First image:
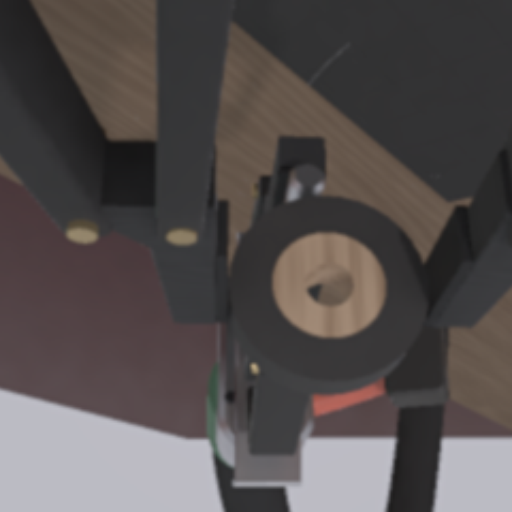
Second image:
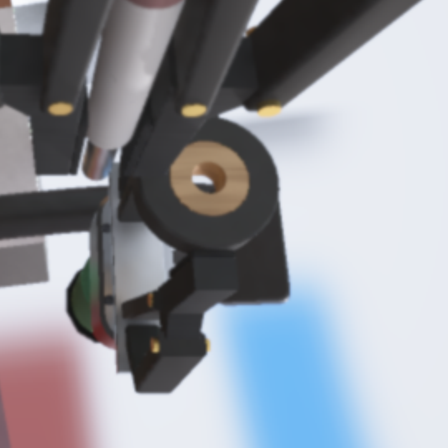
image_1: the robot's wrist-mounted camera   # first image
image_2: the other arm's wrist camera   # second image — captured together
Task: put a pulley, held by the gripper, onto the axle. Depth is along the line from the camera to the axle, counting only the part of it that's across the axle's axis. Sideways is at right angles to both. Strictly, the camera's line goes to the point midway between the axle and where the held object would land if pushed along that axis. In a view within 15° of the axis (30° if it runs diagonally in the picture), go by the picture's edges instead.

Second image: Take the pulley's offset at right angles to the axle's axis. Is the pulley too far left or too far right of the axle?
right
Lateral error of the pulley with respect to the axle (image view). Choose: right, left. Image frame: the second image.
Right
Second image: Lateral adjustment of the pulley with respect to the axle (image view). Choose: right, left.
Left
